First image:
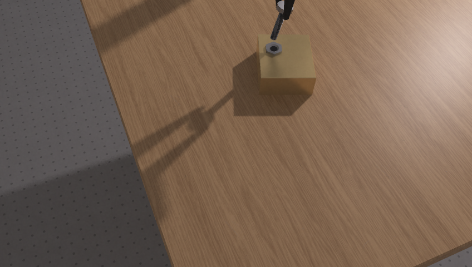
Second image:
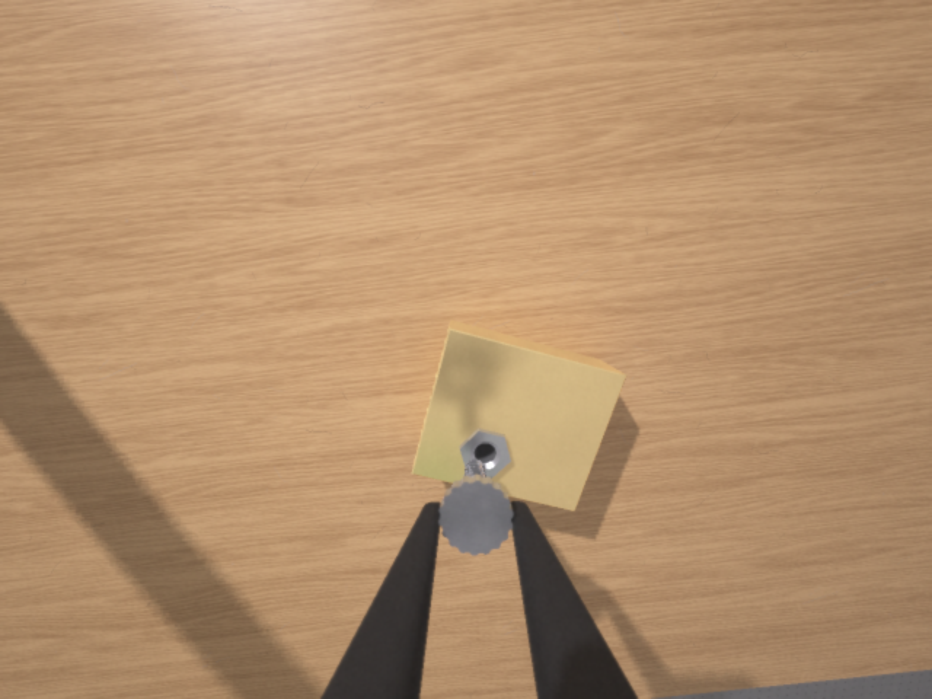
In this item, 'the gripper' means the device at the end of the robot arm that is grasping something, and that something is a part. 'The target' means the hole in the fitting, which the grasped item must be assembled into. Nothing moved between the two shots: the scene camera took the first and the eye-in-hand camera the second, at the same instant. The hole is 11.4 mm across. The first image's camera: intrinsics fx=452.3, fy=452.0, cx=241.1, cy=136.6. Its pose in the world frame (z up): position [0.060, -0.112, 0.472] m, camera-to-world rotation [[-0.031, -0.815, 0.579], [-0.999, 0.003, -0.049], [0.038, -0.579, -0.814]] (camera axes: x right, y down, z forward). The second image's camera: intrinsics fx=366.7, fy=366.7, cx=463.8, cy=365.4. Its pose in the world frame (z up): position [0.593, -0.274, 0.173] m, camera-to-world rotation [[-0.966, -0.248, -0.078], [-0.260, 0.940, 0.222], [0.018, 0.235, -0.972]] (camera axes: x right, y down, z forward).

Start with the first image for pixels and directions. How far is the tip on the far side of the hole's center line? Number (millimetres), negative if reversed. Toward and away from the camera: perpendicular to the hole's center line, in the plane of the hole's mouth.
5.2
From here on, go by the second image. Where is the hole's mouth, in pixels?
(485, 455)
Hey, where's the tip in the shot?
(475, 469)
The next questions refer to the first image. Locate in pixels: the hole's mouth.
(273, 47)
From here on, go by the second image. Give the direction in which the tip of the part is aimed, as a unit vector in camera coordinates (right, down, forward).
[0.02, 0.01, 1.00]
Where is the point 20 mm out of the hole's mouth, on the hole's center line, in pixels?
(488, 475)
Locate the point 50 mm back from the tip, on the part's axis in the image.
(475, 510)
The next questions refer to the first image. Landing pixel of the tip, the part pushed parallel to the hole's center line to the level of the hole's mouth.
(272, 45)
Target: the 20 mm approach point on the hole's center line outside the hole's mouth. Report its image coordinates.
(275, 37)
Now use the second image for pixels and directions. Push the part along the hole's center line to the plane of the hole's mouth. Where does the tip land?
(473, 456)
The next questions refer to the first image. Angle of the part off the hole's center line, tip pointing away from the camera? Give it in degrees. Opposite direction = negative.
-8
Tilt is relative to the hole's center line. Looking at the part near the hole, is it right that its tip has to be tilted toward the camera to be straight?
No
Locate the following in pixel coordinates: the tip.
(273, 38)
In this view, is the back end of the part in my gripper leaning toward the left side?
No
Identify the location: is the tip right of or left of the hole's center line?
left
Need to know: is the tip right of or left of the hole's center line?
left
